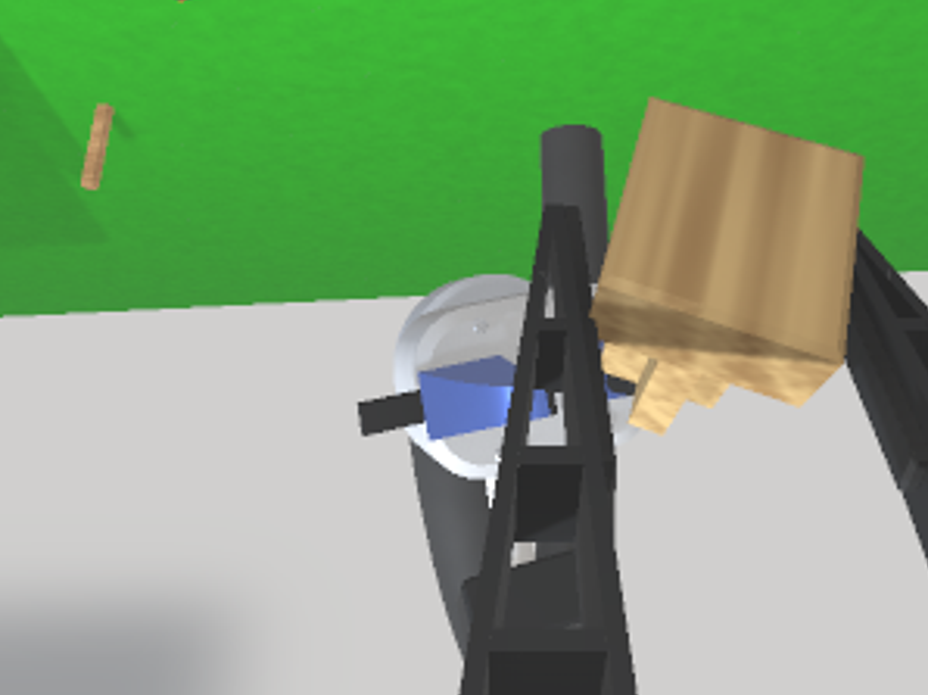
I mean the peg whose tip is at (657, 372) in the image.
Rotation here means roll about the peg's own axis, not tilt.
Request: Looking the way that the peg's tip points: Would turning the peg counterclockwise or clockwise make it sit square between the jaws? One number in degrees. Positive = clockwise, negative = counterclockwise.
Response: -19
